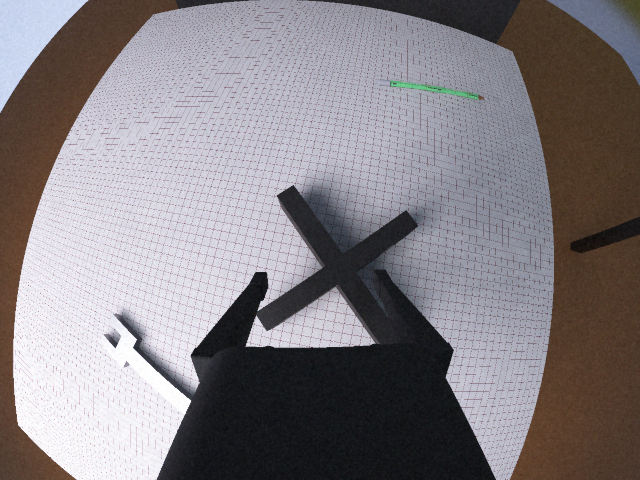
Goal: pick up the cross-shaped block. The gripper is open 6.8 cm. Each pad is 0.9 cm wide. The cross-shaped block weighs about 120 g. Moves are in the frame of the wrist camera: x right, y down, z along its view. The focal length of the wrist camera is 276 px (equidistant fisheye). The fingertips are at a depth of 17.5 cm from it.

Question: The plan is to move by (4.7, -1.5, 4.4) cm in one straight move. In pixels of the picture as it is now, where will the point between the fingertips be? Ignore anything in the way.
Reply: (379, 252)

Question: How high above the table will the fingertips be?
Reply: 1.3 cm

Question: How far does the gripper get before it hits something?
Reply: About 4.4 cm

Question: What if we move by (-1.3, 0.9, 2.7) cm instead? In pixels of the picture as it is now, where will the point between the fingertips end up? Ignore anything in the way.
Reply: (303, 286)

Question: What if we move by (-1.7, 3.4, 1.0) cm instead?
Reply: (296, 324)
